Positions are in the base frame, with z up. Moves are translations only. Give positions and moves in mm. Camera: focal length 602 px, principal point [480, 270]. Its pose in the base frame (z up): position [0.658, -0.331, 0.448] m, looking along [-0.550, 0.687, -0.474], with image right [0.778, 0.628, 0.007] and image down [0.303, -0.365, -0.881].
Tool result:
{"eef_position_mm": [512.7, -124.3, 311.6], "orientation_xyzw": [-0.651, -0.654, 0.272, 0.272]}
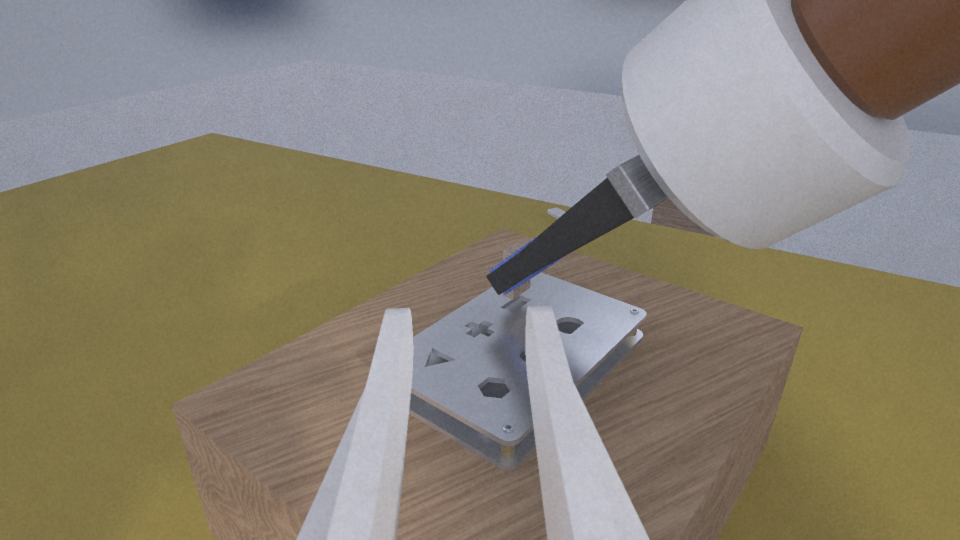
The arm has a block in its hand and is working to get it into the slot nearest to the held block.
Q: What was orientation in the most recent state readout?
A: [-0.651, -0.654, 0.272, 0.272]
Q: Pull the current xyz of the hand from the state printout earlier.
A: [512.7, -124.3, 311.6]
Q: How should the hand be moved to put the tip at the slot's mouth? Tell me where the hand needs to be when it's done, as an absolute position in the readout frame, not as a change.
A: [513.1, -124.5, 305.1]
